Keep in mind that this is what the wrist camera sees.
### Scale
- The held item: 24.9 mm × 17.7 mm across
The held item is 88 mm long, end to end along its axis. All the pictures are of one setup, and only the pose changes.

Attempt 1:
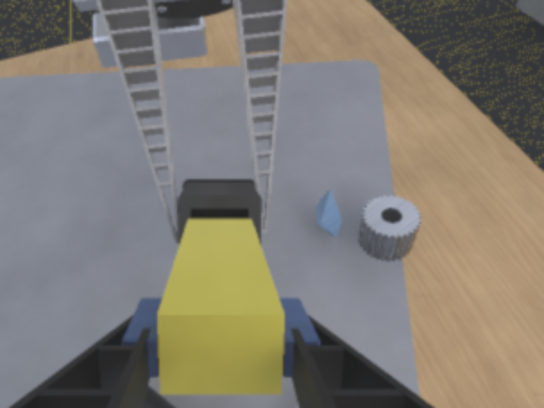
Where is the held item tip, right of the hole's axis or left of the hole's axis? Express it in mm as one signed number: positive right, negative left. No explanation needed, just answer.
0.0
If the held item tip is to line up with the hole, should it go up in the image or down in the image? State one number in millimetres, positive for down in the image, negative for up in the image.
0.0
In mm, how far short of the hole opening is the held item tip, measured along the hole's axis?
Hard to tell when looking along the axis: about 12 to 33 mm. A look from the side would help.

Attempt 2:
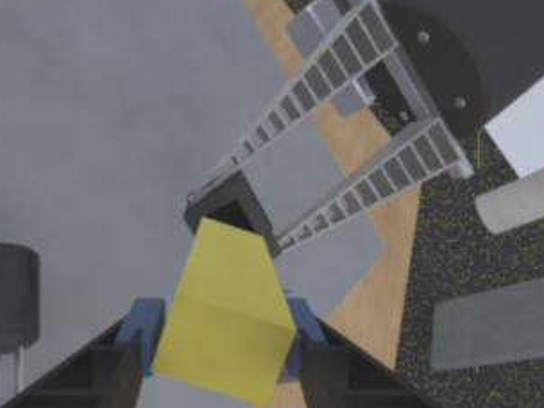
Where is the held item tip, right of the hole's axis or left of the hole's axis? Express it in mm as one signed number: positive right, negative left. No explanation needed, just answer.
-3.3
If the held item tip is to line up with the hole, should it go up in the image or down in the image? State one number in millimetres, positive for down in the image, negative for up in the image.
-1.5
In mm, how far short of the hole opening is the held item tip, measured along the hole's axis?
Hard to tell when looking along the axis: about 6 to 26 mm. A look from the side would help.

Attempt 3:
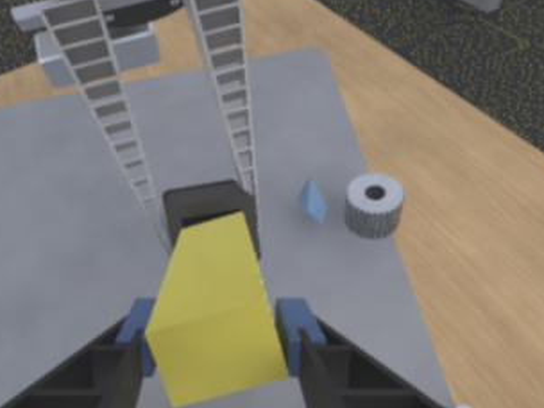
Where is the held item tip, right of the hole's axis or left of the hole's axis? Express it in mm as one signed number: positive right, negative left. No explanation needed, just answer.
0.0
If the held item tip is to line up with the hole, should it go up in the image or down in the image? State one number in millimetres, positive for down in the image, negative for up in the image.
-0.1
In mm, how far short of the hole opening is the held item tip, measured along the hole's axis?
Hard to tell when looking along the axis: about 3 to 22 mm. A look from the side would help.
